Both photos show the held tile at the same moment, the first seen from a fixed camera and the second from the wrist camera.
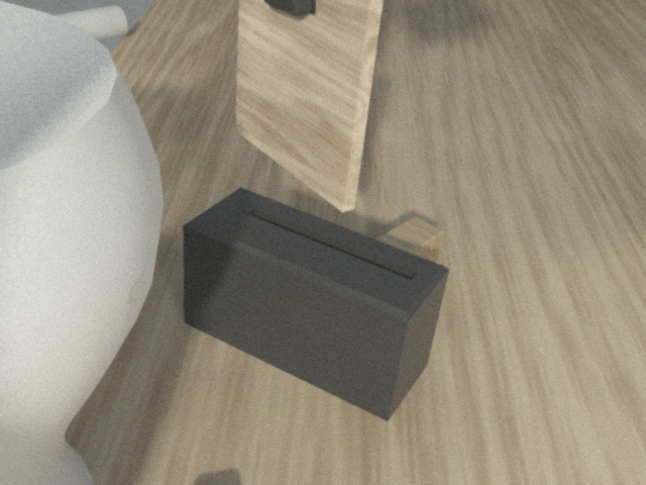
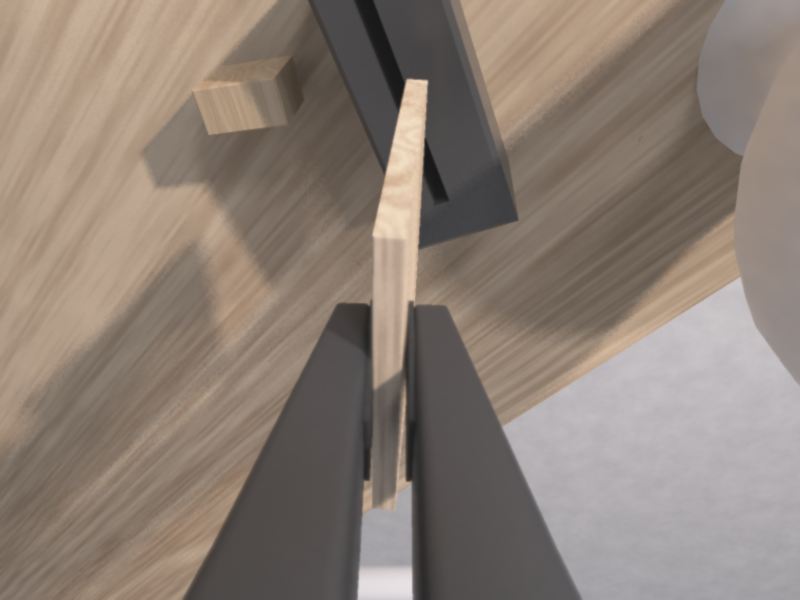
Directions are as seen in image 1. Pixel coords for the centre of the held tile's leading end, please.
(290, 167)

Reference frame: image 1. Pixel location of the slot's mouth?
(328, 241)

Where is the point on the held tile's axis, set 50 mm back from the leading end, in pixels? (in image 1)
(301, 28)

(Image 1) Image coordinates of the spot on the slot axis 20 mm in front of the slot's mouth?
(334, 193)

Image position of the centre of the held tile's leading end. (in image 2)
(411, 203)

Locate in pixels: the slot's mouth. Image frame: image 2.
(402, 103)

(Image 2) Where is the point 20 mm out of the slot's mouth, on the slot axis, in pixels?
(397, 129)

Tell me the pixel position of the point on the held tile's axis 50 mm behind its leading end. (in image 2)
(396, 315)

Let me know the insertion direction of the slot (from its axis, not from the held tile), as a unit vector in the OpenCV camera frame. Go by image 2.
[0.07, -0.59, 0.80]

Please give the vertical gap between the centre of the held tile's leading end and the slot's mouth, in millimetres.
21.7 mm

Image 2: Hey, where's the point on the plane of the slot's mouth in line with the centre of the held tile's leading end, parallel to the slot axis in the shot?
(415, 169)

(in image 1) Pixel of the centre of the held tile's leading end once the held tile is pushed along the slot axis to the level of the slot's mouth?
(286, 218)

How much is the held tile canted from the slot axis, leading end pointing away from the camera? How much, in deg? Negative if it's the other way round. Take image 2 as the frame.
0

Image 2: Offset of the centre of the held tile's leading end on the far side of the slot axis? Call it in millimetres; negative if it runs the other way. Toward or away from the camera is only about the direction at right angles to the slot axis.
19.5

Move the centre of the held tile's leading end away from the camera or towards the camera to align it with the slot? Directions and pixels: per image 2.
Towards

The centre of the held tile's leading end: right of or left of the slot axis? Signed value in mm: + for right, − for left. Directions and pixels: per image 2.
7.1

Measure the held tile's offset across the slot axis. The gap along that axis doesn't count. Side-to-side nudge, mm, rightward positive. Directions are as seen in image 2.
-7.1 mm

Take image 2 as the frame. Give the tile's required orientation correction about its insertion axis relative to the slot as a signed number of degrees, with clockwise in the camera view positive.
-23°

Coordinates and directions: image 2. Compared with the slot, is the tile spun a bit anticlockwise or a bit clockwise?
clockwise

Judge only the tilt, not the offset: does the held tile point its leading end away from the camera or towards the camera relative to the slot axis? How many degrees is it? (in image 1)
0 degrees
